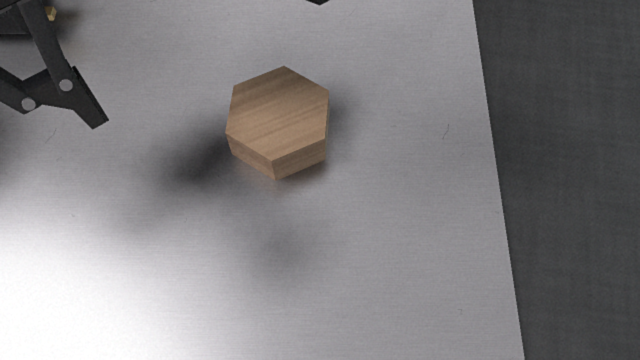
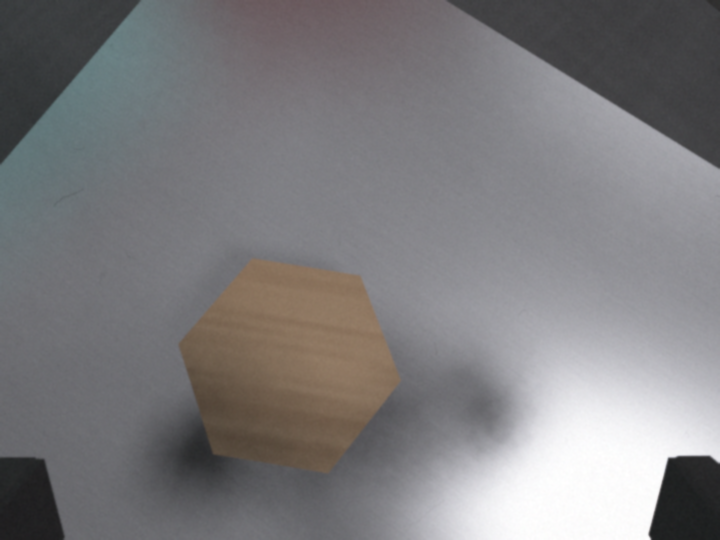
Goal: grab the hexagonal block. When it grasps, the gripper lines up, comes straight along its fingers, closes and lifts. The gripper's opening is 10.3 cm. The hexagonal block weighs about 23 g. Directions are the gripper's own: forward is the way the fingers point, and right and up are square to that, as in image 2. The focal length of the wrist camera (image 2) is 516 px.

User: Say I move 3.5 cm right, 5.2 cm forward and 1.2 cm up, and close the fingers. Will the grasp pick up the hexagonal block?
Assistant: No
